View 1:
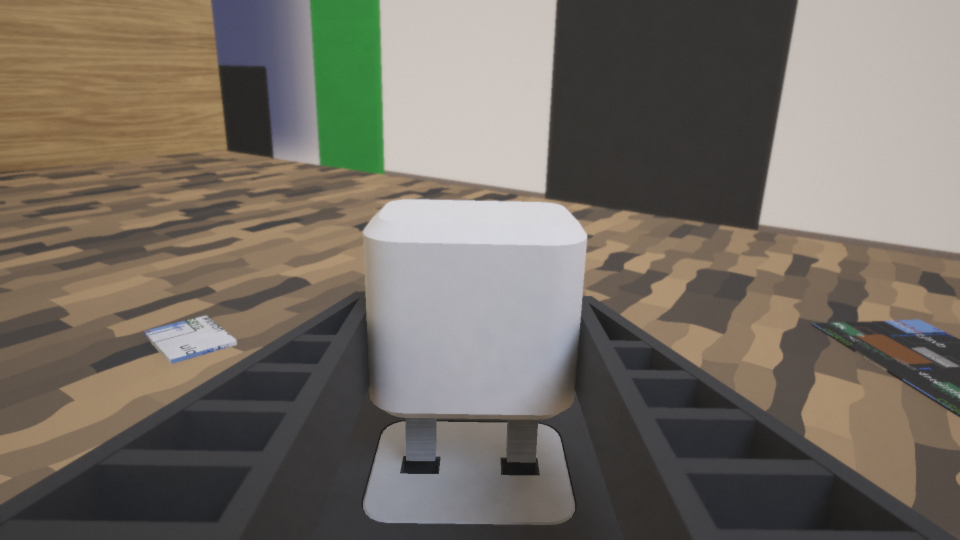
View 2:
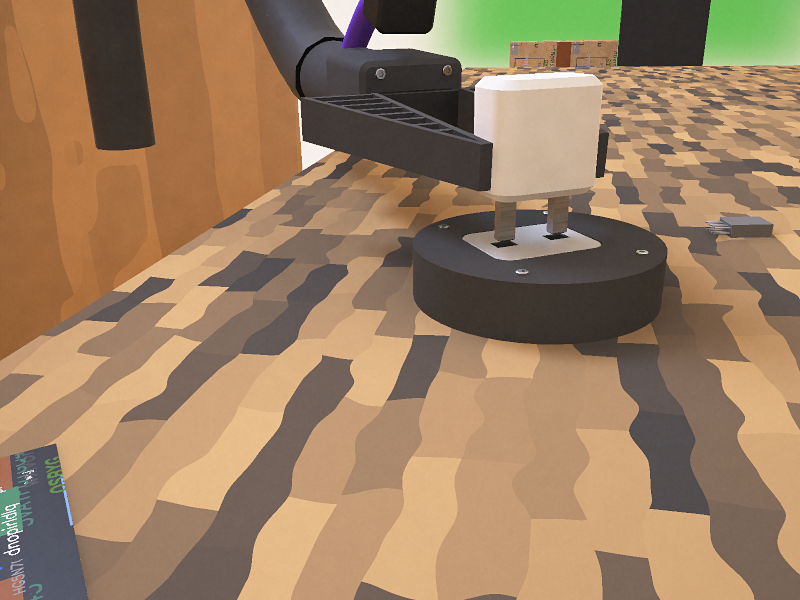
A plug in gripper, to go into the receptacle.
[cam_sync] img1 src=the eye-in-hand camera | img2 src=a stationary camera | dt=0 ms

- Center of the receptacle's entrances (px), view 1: (470, 465)
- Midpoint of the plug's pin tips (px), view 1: (471, 457)
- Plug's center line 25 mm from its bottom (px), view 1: (473, 356)
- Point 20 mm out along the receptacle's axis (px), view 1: (472, 385)
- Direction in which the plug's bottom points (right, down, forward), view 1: [-0.02, 0.95, 0.31]
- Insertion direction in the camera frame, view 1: [-0.03, 0.95, 0.31]
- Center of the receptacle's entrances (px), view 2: (530, 240)
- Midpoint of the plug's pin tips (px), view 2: (530, 236)
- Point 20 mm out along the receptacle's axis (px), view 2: (533, 186)
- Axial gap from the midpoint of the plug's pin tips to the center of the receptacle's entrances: 1.8 mm
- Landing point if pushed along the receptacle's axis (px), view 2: (530, 240)
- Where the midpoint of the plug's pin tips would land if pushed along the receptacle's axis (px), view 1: (471, 464)
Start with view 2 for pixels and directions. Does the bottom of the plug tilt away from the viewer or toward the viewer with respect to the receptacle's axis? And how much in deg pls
0°
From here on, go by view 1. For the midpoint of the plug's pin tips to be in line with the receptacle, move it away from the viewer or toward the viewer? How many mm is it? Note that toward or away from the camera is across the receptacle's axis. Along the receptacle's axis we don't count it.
0.4 mm toward
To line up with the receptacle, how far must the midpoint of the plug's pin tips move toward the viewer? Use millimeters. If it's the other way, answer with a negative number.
0.4
